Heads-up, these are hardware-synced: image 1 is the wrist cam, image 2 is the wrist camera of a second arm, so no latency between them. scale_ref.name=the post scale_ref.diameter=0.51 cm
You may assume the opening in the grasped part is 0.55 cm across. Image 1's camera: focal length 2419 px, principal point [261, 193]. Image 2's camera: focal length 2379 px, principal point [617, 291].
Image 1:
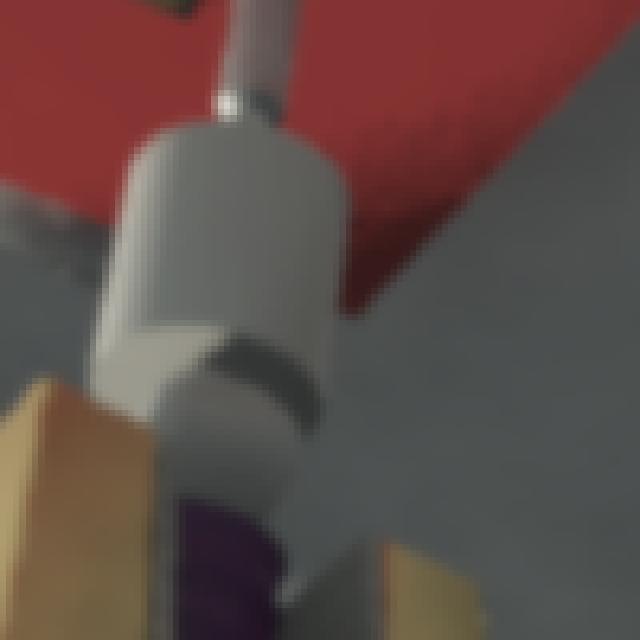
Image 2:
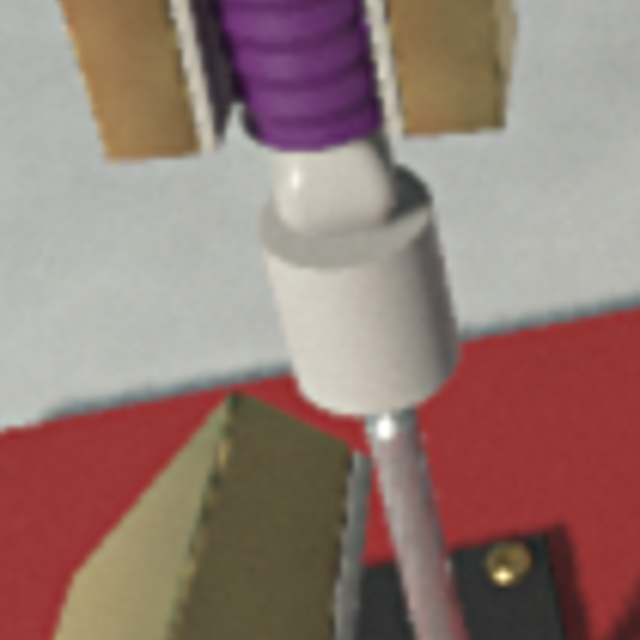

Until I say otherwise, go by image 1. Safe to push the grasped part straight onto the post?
Yes. It's lined up and straight, so slide it straight on.
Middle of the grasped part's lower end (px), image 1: [239, 189]
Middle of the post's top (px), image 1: [249, 121]
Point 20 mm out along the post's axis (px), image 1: [213, 343]
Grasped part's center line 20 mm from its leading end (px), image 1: [202, 421]
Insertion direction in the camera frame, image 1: [0.12, -0.77, 0.63]
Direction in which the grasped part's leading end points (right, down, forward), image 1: [0.12, -0.77, 0.63]
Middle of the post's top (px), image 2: [388, 408]
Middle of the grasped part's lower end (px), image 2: [378, 359]
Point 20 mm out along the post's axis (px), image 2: [352, 250]
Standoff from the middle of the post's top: 6 mm
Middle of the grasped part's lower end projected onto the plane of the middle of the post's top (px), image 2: [390, 408]
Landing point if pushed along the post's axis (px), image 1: [250, 122]
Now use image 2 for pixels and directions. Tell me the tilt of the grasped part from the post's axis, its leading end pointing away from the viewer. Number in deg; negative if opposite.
0
